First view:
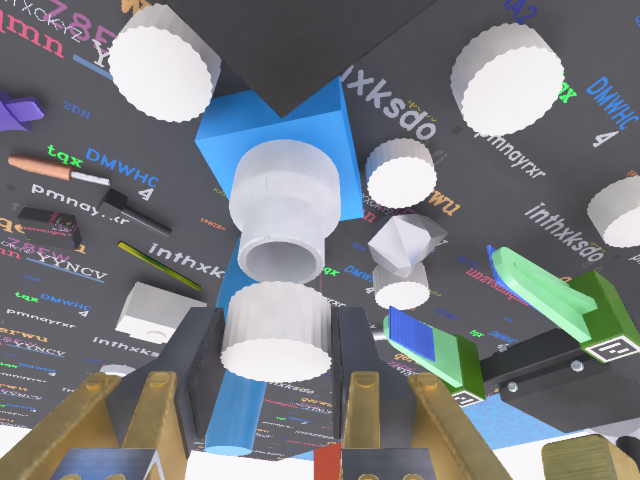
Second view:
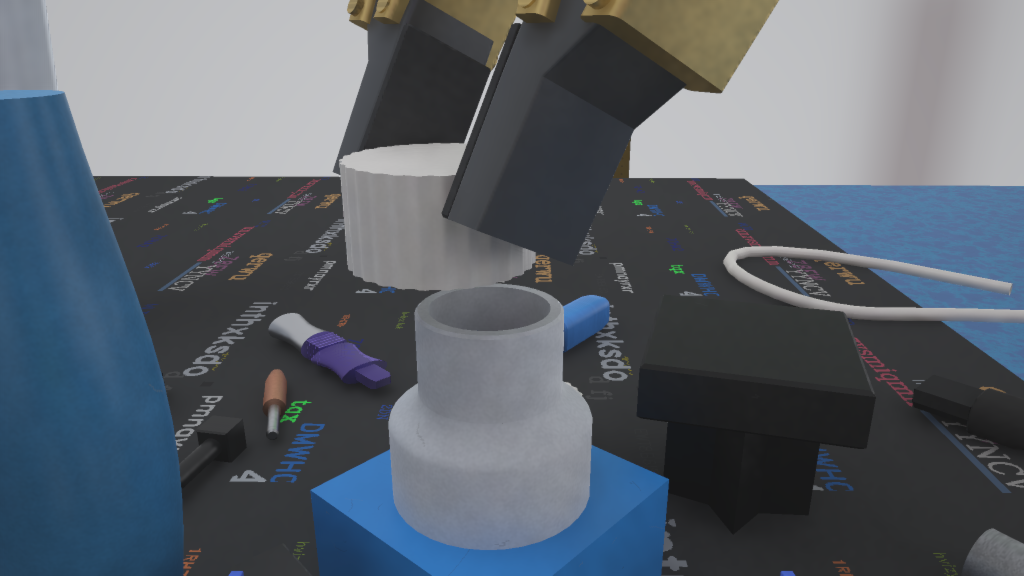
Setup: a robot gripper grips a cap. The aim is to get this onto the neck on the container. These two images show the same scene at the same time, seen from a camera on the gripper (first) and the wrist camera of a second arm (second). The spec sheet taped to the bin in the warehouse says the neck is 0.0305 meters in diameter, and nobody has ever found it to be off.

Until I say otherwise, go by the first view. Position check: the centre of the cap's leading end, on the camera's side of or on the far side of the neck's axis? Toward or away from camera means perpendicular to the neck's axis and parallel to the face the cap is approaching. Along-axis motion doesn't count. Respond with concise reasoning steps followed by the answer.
The first view: leading end at [280, 309], neck at [281, 264]
The second view: leading end at [442, 259], neck at [489, 307]
Let g be the gap along the axis, d the offset away from the first view's camera, and s the offset to the right in the first view
s ≈ 1.0 mm
In the first view it looks 15.8 mm out along the axis: 0.81 g + 0.59 d = 15.8
In the second view it looks -8.9 mm across the axis (right is positive): -0.9 d + 0.43 s = -8.9
Solving: g = 12.0 mm, d = 10.4 mm
Answer: Far side
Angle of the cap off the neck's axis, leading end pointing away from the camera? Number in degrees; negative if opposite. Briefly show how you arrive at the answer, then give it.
If it were straight, the cap would be seen about 61° from end-on
It's seen about 61° from end-on
Its back end leans 61 - 61 = 0°
Answer: 0
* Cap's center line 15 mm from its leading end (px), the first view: [277, 349]
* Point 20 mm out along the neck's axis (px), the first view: [277, 314]
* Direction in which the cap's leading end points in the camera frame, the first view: [0.00, -0.77, 0.64]
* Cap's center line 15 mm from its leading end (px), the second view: [439, 181]
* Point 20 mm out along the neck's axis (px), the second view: [488, 211]
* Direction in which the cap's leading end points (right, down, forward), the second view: [0.00, 0.94, 0.34]
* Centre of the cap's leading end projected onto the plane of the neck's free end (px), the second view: [444, 317]
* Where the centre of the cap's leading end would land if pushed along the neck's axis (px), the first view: [282, 280]
